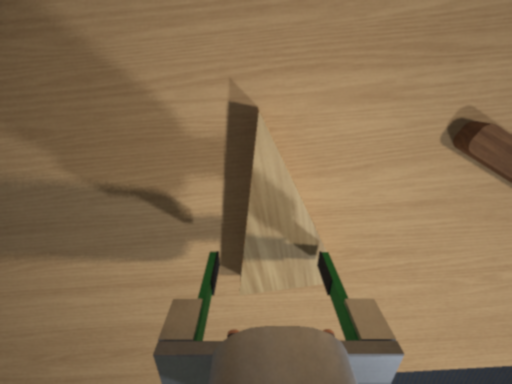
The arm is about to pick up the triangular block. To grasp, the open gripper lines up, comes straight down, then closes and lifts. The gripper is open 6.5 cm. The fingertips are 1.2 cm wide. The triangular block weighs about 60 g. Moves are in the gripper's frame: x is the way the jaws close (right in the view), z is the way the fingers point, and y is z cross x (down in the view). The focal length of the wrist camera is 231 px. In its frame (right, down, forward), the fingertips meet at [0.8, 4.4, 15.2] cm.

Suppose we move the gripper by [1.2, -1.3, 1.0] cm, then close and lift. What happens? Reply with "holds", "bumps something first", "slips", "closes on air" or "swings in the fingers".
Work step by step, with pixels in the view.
Open fingertips: [237, 233] and [333, 233]
Their height above the table: 1.6 cm
Way in: clear.
The fingers overlap it by 0.5 cm from their tips.
Width at the pads: 5.1 cm
Once gripped, the pads press on it about 15° from head-on.
Weight: about 60 g
Center of mass: [280, 234], 0.5 cm horizontally from the middle of where it's gripped
The pads can hold that.
Answer: holds

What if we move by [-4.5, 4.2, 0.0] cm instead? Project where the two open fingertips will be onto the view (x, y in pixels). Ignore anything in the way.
[160, 303] and [249, 302]

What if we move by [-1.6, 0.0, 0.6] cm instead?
[196, 251] and [291, 251]

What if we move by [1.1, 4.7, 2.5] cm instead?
[240, 281] and [317, 281]

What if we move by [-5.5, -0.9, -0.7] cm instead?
[126, 254] and [233, 255]

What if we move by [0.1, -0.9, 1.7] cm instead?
[223, 231] and [315, 231]
